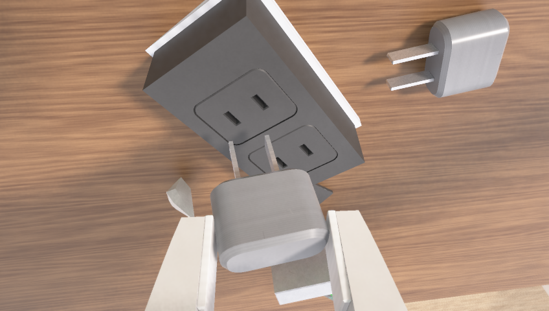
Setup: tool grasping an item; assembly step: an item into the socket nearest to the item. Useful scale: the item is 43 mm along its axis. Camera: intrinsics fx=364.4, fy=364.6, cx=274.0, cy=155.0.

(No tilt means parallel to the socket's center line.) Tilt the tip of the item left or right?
Right

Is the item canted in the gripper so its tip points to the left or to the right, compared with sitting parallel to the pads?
Left

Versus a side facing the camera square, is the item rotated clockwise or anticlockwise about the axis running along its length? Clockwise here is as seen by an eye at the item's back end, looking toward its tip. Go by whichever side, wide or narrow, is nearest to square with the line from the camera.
Clockwise

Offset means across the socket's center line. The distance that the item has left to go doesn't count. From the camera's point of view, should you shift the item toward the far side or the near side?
The near side

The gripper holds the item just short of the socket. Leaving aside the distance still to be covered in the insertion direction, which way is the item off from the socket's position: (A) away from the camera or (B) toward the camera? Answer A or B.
A

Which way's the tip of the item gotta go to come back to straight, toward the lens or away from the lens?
Away

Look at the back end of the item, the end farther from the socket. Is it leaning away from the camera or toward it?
Away

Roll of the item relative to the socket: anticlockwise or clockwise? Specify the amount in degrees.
34.8° clockwise

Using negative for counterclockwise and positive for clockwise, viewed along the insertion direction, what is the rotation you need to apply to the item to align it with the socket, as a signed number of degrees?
-34.8°
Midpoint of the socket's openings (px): (245, 110)
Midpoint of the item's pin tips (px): (248, 143)
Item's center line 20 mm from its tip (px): (260, 189)
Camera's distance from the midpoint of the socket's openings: 13.2 cm
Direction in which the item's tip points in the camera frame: [-0.23, -0.76, 0.61]
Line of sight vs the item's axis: 49.8°

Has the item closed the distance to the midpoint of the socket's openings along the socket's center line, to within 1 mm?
No
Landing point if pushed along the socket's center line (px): (249, 123)
